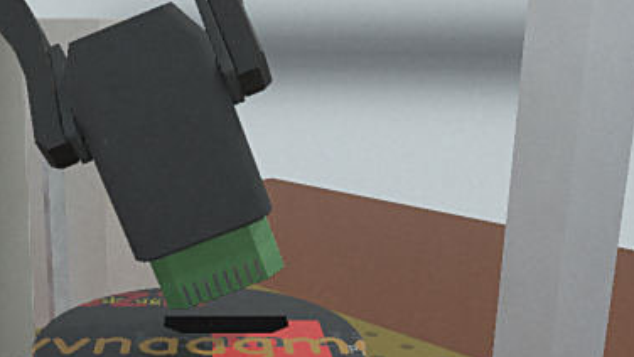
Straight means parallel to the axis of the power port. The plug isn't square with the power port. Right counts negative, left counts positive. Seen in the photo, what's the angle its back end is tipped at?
21°
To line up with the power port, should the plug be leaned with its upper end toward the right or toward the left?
Its upper end should be leaned toward the right.
